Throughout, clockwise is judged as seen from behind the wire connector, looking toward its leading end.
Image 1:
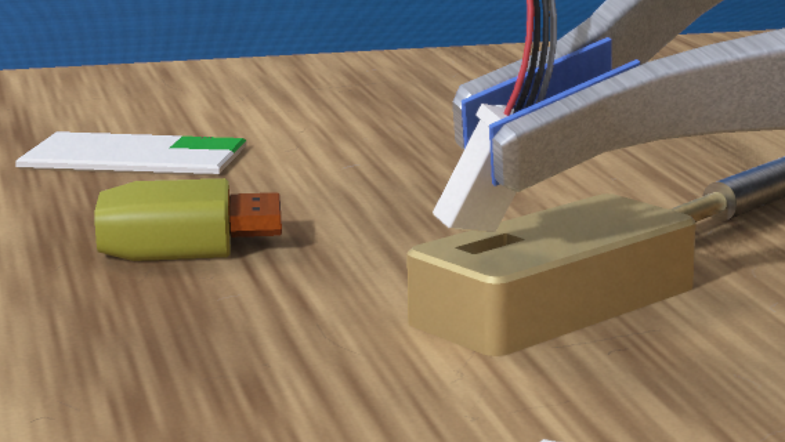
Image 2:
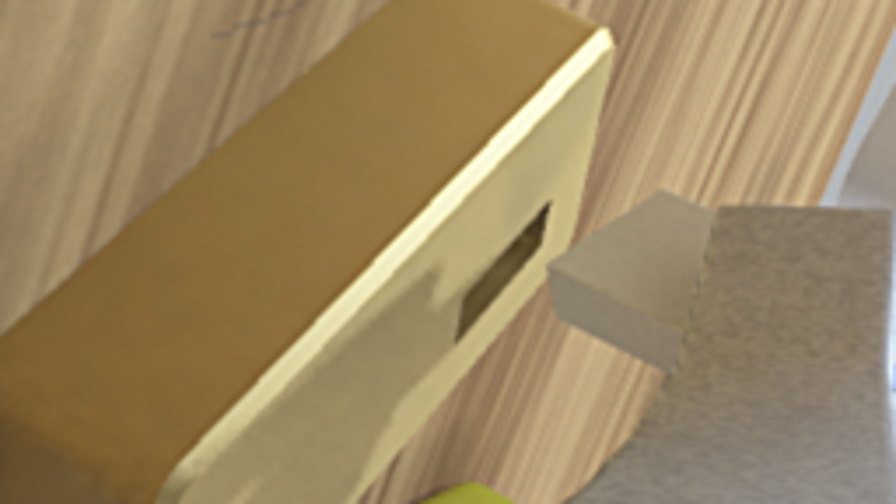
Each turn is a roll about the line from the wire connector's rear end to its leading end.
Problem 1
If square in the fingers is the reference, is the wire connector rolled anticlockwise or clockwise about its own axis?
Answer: anticlockwise
